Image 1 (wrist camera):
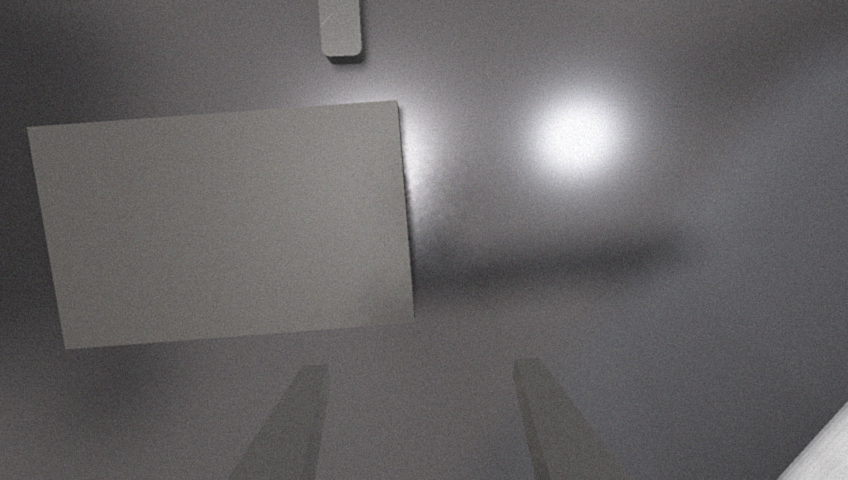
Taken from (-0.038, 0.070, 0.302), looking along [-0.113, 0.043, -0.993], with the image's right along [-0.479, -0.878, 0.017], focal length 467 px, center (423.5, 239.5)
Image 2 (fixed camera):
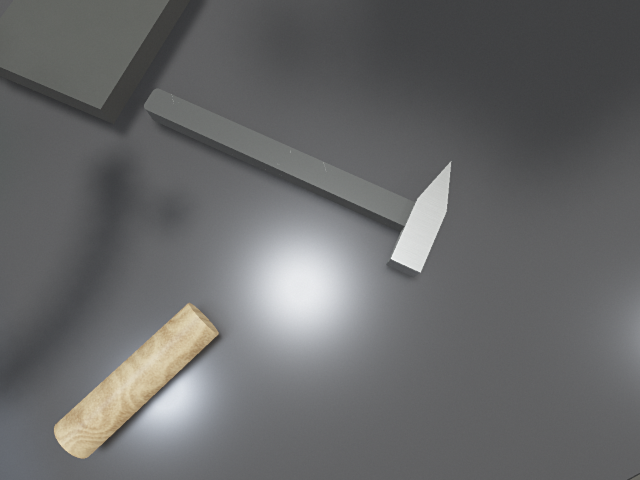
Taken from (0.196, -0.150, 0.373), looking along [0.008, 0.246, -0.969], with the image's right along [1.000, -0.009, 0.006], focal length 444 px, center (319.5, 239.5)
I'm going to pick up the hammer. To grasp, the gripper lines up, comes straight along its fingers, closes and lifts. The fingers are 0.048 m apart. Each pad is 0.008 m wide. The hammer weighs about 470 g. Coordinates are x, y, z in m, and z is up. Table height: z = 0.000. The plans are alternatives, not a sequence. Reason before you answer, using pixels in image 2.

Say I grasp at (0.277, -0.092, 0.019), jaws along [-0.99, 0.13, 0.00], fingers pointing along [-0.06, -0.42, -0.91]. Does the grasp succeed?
Open fingertips: (387, 274) and (447, 282)
Their height above the table: 0.019 m
Way in: clear.
The fingers overlap it by 0.008 m from their tips.
They meet a corner or a slope.
That's too steep for friction to hold.
Answer: No.

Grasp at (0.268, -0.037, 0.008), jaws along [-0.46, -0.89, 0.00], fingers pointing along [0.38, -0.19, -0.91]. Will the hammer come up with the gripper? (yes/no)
Open fingertips: (388, 241) and (411, 193)
Their height above the table: 0.008 m
Way in: clear.
The fingers overlap it by 0.014 m from their tips.
Width at the pads: 0.022 m
Once gripped, the pads press on it head-on.
Weight: about 470 g
Center of mass: (399, 216)
The pads can hold that.
Answer: yes
